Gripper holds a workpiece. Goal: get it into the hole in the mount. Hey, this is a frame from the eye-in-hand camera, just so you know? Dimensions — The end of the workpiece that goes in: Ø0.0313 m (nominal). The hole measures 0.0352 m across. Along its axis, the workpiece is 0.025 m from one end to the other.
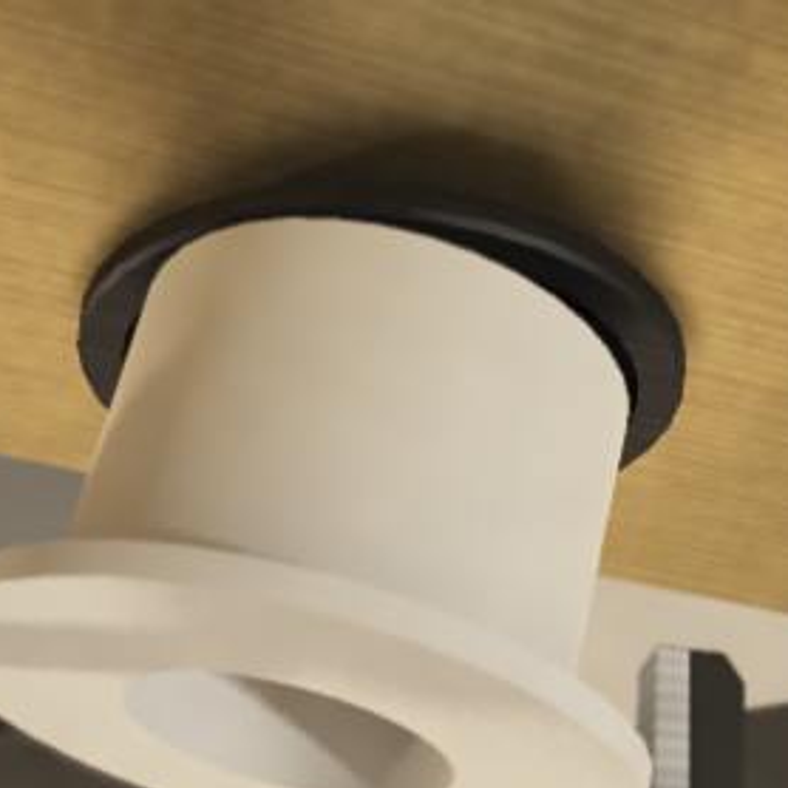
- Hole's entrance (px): (379, 392)
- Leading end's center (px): (385, 376)
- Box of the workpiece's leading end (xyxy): [147, 218, 627, 497]
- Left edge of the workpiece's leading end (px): (148, 322)
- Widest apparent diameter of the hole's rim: 517 px
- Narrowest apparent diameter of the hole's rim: 258 px
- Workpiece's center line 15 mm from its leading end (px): (329, 585)
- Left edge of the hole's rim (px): (123, 371)
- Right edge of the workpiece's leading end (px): (623, 430)
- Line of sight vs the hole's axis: 61 degrees
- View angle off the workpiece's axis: 60 degrees
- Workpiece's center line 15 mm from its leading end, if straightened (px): (368, 592)
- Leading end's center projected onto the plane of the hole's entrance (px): (387, 339)
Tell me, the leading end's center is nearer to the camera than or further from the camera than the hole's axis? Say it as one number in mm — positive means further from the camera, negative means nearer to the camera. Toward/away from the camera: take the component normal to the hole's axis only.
-7.0
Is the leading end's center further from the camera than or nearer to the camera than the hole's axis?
Nearer
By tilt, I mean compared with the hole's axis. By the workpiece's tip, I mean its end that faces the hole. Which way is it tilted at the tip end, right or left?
right
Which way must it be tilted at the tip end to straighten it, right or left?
left
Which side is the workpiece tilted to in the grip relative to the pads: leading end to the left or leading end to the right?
Right
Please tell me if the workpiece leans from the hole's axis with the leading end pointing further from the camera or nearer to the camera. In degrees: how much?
1 degree further
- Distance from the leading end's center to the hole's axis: 7.0 mm
